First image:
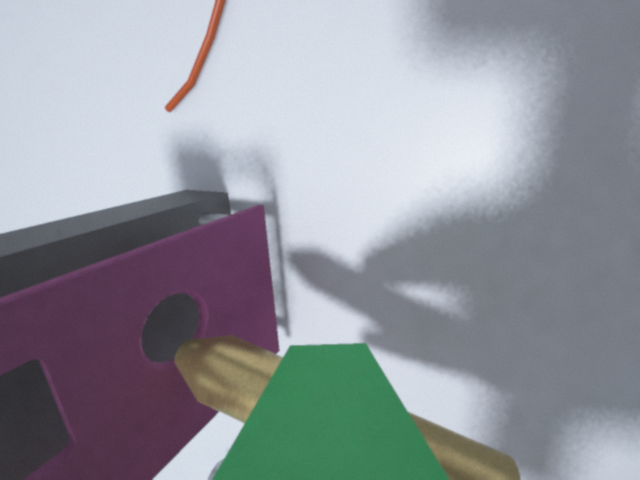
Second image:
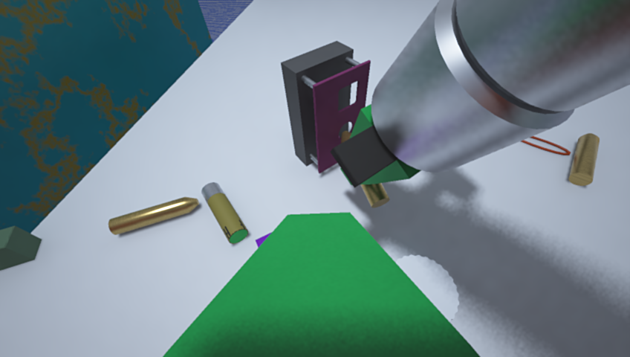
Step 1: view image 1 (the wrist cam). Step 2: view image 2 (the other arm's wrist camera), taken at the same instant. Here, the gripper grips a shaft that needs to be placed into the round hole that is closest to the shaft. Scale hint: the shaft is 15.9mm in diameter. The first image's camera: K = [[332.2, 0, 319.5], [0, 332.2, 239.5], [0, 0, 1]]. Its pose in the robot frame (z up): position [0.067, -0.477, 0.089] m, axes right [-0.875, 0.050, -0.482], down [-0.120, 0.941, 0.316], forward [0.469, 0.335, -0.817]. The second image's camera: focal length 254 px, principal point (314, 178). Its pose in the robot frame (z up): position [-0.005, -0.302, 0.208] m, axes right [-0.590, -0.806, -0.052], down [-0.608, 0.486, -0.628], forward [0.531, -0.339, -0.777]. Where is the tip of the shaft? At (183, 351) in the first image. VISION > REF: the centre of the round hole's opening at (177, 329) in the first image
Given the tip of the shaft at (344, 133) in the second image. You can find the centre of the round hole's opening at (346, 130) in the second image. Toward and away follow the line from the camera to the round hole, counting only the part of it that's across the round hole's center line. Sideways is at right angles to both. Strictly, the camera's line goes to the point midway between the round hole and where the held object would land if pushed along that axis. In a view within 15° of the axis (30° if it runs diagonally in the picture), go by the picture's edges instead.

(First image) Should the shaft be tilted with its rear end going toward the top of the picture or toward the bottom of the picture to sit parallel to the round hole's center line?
Up
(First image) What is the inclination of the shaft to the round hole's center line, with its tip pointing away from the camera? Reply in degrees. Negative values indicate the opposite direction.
-20
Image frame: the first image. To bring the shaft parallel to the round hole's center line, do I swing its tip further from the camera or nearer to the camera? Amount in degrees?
Further, 20°
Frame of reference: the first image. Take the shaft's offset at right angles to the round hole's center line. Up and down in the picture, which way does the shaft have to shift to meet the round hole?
Up
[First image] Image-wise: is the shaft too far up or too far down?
Too far down
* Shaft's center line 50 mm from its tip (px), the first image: (380, 442)
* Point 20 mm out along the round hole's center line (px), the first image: (239, 351)
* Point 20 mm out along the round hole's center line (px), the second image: (360, 142)
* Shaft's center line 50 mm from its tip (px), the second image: (367, 177)
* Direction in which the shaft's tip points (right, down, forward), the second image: [-0.33, -0.83, 0.45]
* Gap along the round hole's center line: 2.8 mm
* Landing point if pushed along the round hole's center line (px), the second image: (342, 131)
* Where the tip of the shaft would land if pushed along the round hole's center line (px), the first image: (175, 348)
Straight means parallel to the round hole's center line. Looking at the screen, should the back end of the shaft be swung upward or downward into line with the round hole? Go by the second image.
upward
